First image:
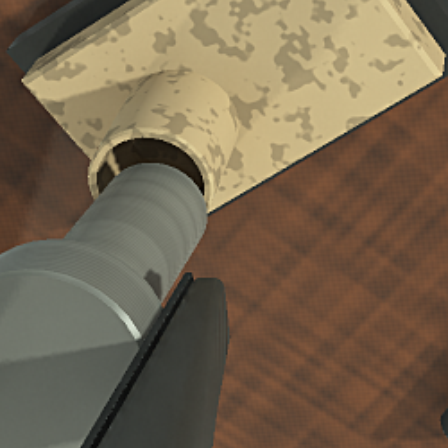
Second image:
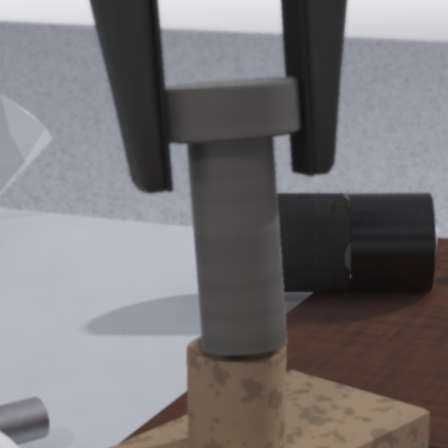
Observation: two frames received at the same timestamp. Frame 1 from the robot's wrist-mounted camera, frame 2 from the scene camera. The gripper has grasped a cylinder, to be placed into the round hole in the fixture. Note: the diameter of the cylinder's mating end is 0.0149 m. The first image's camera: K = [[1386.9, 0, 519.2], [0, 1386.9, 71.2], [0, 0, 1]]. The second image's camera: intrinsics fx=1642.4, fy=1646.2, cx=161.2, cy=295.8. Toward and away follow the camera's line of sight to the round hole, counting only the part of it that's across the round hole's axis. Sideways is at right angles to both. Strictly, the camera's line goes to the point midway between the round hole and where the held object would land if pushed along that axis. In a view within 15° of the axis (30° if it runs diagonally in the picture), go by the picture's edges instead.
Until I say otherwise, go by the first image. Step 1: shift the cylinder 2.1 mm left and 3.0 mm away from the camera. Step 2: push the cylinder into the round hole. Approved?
No. That move goes the wrong way. Swing the cylinder's back end 5° right and 7° away from the camera, pivoting on its tip. Shift the cylinder 2.1 mm left and 3.0 mm toward the camera. Then slide it straight in.
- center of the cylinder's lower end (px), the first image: (154, 212)
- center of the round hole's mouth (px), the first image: (150, 184)
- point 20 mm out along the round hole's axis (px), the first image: (112, 263)
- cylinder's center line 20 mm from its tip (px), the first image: (111, 272)
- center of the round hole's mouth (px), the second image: (236, 345)
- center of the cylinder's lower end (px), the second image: (244, 345)
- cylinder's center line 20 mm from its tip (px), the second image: (236, 232)
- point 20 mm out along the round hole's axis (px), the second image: (235, 236)
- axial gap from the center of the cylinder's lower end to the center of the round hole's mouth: 1.2 mm
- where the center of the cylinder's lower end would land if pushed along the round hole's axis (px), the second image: (244, 352)
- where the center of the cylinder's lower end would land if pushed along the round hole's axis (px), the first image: (157, 207)
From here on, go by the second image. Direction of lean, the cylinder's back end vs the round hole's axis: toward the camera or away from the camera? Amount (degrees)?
8° away
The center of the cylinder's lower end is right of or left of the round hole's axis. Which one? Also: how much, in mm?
1.5 mm right
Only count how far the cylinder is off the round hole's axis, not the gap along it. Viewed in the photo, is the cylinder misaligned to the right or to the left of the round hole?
Right
